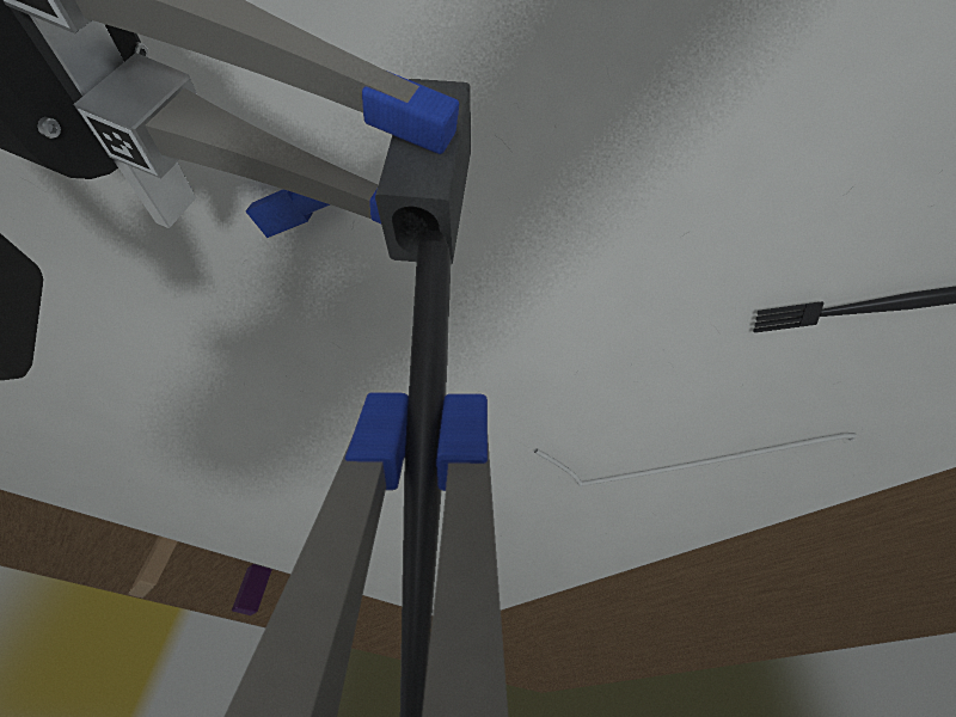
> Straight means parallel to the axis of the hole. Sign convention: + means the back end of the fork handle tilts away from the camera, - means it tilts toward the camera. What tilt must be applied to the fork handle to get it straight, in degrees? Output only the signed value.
-9

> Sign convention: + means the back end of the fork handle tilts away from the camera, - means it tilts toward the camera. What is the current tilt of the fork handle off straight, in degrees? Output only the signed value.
+9

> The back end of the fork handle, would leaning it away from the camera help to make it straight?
No

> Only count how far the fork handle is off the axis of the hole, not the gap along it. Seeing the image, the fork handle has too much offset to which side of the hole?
The right

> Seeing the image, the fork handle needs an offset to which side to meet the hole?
The left

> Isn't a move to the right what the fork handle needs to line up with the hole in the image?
No

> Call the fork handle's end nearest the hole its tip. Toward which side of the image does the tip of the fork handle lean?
Left

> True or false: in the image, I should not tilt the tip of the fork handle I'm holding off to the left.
True
